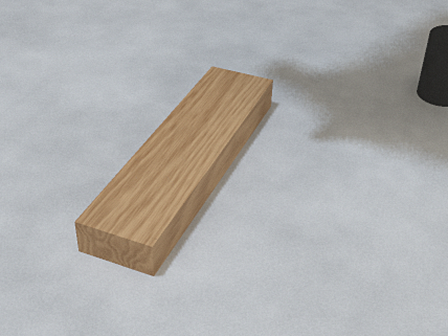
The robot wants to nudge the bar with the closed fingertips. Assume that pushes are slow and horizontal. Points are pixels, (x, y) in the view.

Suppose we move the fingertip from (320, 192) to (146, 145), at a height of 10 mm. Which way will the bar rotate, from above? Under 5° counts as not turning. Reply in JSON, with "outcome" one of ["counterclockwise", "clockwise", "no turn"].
{"outcome": "clockwise"}
